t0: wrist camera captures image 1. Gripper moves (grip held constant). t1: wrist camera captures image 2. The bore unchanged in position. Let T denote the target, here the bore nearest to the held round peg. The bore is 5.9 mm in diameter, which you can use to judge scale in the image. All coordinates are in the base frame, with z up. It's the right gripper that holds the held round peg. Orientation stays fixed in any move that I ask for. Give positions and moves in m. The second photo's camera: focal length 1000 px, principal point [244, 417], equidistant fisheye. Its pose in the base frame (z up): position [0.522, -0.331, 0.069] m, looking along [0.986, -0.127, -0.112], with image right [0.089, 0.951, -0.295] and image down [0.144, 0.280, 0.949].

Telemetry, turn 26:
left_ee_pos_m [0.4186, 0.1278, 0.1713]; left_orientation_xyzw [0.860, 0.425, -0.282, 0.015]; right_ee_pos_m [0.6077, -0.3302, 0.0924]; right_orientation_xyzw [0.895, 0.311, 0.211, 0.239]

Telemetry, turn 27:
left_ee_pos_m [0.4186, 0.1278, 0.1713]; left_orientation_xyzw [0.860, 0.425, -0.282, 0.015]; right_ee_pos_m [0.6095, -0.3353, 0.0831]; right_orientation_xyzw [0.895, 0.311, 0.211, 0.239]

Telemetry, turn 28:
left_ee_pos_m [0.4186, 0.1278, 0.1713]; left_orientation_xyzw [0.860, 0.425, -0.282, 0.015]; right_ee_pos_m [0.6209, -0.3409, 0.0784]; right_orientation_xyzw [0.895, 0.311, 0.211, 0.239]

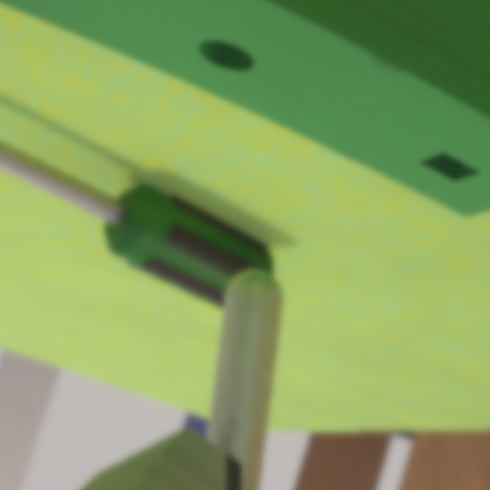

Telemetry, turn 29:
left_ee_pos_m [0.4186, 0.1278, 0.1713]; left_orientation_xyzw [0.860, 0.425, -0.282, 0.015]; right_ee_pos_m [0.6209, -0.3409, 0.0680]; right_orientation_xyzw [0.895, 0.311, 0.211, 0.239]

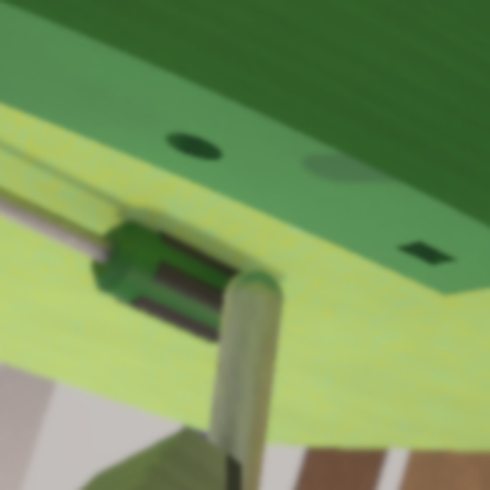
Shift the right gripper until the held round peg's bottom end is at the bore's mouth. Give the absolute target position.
[0.6184, -0.3502, 0.0583]

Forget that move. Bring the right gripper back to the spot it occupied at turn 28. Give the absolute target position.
[0.6209, -0.3409, 0.0784]

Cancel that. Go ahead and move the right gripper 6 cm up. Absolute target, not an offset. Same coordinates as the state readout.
[0.6209, -0.3409, 0.1280]
